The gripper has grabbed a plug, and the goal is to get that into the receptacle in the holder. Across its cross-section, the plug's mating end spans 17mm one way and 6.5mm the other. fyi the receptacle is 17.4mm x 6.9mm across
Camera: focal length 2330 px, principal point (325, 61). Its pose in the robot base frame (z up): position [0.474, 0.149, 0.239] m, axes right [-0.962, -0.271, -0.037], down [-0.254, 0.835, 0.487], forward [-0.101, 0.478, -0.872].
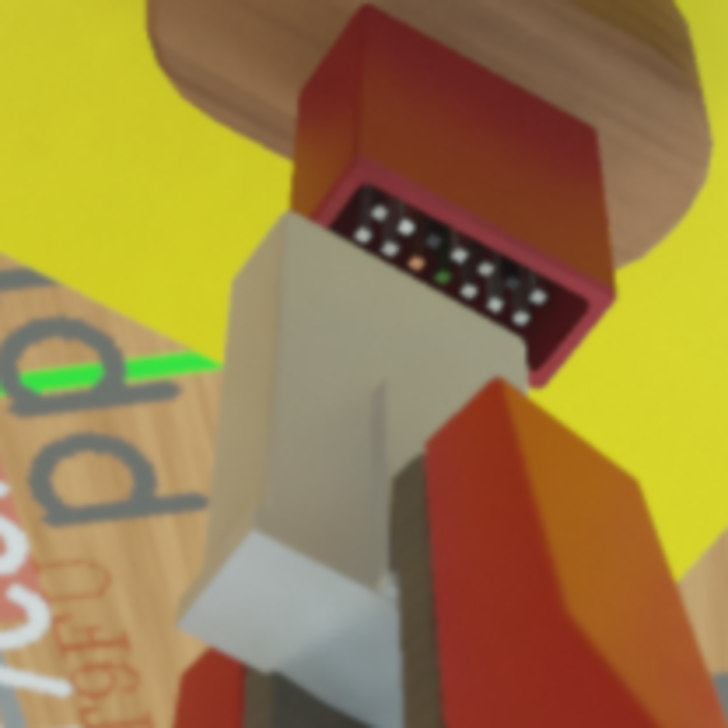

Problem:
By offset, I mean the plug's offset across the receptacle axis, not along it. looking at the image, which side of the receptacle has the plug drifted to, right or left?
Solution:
left

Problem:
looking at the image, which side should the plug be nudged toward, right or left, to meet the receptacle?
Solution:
right

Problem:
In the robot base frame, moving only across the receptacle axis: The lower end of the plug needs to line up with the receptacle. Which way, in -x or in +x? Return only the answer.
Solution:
-x

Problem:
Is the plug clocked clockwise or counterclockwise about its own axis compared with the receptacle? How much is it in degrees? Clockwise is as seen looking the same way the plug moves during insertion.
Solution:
Clockwise, 1.6 degrees

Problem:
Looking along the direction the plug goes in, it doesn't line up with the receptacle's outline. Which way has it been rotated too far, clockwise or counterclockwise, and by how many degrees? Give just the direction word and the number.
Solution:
clockwise 1.6

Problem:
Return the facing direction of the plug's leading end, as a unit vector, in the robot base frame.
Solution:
[0.01, 0.03, -1.00]

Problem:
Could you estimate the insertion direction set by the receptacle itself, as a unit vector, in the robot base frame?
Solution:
[0.00, 0.00, -1.00]

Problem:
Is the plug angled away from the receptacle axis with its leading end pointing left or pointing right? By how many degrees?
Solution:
Left, 1.1 degrees

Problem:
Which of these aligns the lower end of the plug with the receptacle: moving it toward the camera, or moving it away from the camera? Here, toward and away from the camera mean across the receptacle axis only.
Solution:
Away

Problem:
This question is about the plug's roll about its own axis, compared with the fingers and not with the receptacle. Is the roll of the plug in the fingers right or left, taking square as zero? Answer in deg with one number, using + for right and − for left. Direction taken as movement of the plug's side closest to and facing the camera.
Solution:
-8.1

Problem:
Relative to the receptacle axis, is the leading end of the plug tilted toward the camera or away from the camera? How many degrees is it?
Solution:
Away, 1.5 degrees

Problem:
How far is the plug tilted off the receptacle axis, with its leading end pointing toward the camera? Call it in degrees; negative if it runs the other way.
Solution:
-1.5
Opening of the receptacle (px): (451, 279)
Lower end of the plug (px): (378, 312)
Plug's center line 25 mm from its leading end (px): (378, 594)
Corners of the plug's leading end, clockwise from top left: (285, 205), (527, 339), (466, 414), (226, 284)
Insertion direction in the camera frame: [0.04, -0.49, 0.87]

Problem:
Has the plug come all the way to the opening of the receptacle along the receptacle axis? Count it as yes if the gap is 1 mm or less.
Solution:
No
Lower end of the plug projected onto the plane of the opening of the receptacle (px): (380, 222)
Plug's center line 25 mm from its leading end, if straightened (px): (369, 604)
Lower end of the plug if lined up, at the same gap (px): (453, 371)
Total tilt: 1.8 degrees
